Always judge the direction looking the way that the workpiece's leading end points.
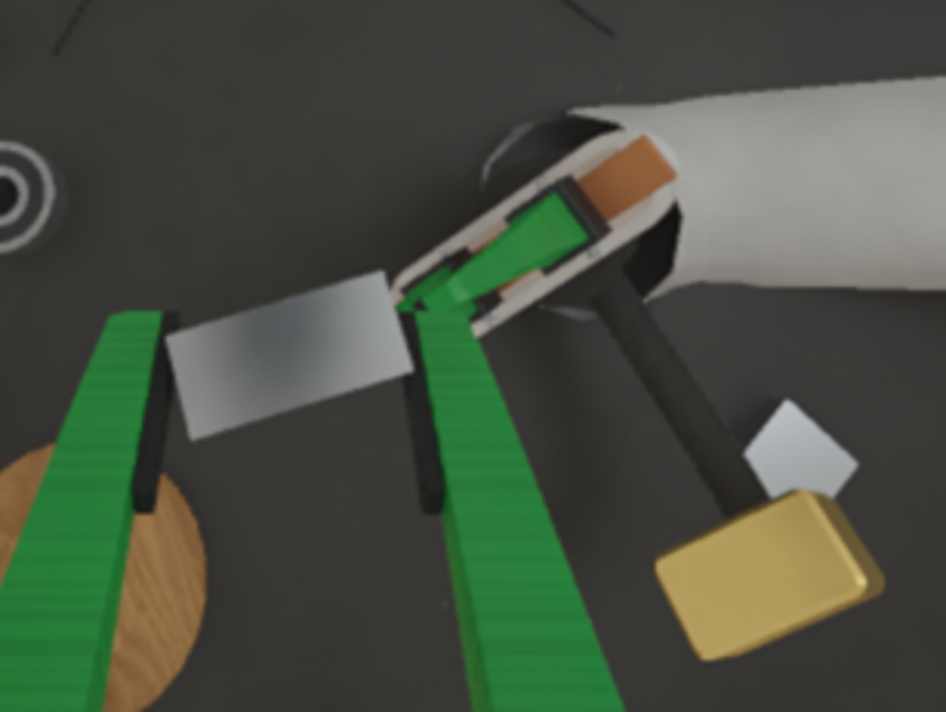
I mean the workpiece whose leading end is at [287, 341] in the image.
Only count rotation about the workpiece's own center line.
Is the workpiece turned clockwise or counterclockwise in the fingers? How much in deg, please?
16° counterclockwise
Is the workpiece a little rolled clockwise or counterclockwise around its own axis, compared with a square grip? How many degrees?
16° counterclockwise
